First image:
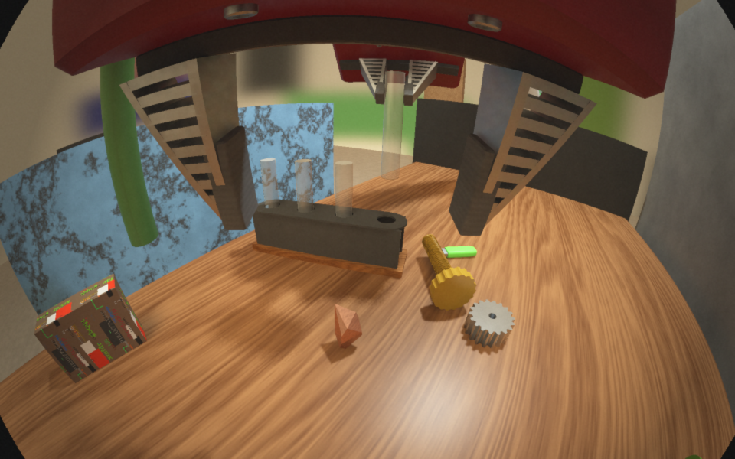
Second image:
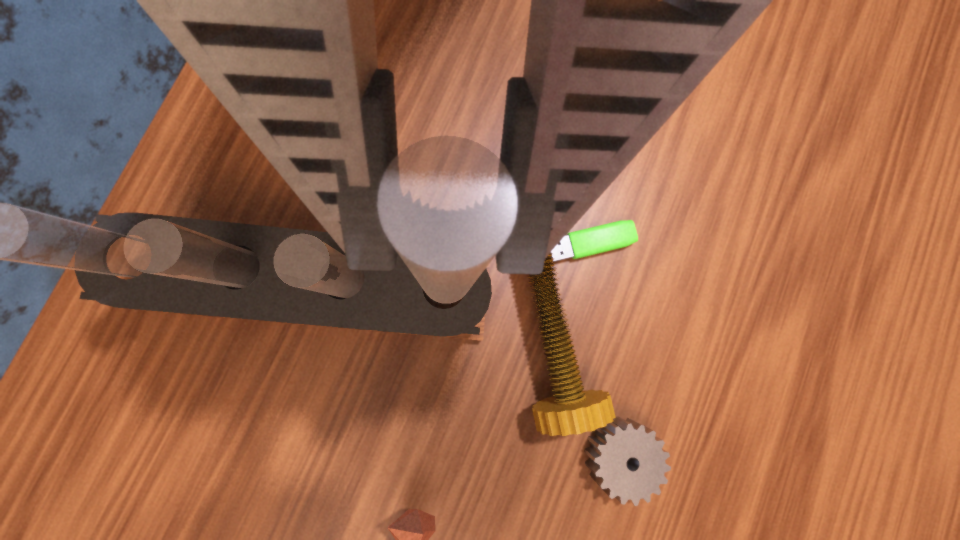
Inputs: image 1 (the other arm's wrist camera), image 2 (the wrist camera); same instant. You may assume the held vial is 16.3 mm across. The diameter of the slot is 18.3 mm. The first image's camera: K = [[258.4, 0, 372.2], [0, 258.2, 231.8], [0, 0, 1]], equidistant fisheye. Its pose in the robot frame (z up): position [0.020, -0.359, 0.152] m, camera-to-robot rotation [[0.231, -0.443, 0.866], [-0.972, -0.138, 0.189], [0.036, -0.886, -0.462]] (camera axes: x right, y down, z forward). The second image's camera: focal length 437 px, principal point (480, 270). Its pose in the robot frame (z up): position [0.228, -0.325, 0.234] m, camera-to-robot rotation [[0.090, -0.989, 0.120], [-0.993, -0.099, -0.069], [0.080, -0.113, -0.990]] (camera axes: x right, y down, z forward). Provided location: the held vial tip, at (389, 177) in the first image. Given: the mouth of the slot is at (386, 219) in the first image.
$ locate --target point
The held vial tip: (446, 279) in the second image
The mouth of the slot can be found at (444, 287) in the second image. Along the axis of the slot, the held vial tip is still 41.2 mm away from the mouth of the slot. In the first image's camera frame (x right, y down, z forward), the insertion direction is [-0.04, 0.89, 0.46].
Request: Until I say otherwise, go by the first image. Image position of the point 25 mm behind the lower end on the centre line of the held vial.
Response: (391, 150)
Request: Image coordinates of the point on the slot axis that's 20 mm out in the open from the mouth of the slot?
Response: (387, 199)
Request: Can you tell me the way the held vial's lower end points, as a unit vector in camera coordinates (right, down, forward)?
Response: [-0.04, 0.89, 0.46]
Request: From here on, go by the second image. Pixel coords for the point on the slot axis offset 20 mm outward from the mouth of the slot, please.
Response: (444, 283)
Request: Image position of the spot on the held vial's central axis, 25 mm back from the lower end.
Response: (446, 270)
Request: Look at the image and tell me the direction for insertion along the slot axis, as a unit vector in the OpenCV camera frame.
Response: [-0.08, 0.11, 0.99]
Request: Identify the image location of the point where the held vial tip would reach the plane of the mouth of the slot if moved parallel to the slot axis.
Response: (446, 288)
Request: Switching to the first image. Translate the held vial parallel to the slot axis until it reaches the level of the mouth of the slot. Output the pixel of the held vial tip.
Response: (387, 219)
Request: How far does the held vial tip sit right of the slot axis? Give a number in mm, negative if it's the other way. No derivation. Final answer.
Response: 0.8
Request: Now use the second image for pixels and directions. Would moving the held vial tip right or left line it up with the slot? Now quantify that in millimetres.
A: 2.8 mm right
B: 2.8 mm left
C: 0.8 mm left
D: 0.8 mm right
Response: C
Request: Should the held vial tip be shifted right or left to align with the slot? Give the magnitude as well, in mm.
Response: 0.8 mm left
